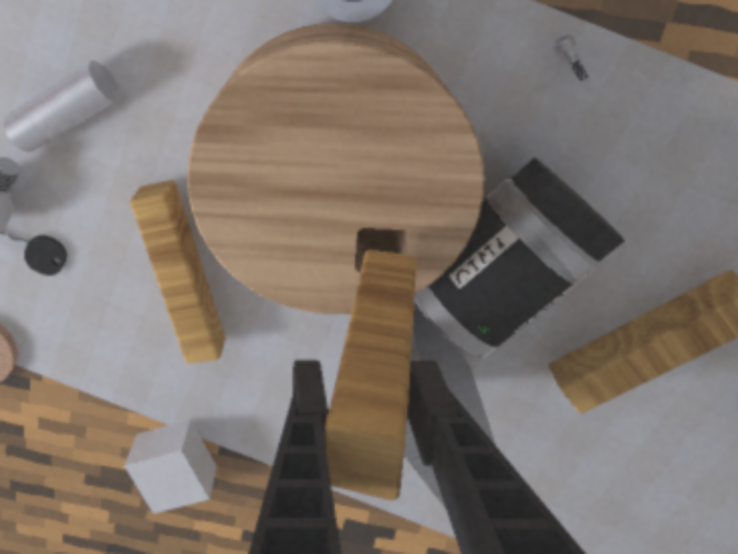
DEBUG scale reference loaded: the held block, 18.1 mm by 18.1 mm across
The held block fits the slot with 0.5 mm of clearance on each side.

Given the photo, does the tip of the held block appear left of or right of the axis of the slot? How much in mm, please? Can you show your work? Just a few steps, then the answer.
Leading end at x=389, y=274, slot at x=381, y=251
Gap along the axis ≈ 9.5 mm
Pushed straight in, it lands at x=386, y=261
Its miss has a component of 3.5 px right
Scale that way ≈ 2.74 px/mm
Offset = 3.5 / 2.74 = 1.3 mm
Answer: right, 1.3 mm
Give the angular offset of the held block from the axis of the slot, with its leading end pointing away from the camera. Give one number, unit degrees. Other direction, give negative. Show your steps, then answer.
Leading end at x=389, y=274
50 mm back along its center line: x=376, y=363
If it were straight, that would be at x=405, y=366
The difference has a component of 5.3 px towards the camera
At about 3.0 px/mm, that's 5.3 / 3.0 = 1.8 mm
Its tail end leans asin(1.8 / 50) = 2° that way, so its leading end points away from the camera
Answer: 2
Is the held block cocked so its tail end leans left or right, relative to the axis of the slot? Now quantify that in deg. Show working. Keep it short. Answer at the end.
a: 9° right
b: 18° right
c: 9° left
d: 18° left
Leading end at x=389, y=274
50 mm back along its center line: x=376, y=363
If it were straight, that would be at x=405, y=366
The difference has a component of 28.3 px left
At about 3.61 px/mm, that's 28.3 / 3.61 = 7.8 mm
Its tail end leans asin(7.8 / 50) = 9° that way, so its leading end points right
Answer: c
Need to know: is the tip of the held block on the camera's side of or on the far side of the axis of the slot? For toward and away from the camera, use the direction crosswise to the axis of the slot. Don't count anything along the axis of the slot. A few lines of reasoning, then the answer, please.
Leading end at x=389, y=274, slot at x=381, y=251
Gap along the axis ≈ 9.5 mm
Pushed straight in, it lands at x=386, y=261
Its miss has a component of 9.9 px away from the camera
Scale that way ≈ 2.41 px/mm
Offset = 9.9 / 2.41 = 4.1 mm
Answer: far side
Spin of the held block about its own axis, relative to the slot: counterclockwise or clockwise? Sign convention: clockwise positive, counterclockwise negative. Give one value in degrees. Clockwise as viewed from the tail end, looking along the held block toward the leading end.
0
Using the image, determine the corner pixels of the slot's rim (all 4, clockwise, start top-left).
x=357, y=227, x=410, y=230, x=405, y=276, x=354, y=272
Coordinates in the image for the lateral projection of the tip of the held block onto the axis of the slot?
x=383, y=264
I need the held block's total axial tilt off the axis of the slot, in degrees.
9°
